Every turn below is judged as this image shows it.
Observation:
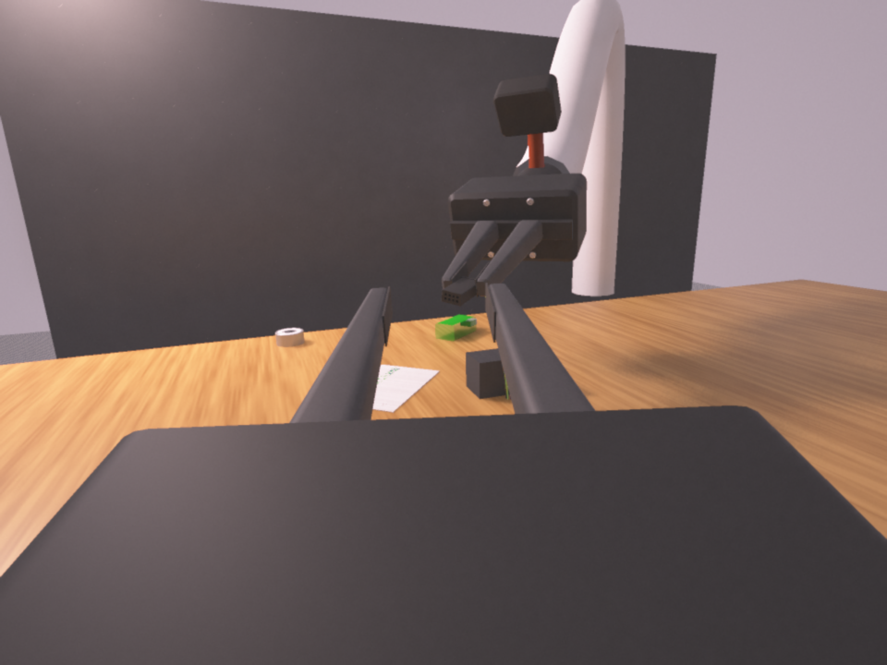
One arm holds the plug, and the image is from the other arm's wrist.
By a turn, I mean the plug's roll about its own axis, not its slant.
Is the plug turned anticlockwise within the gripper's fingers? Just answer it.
no
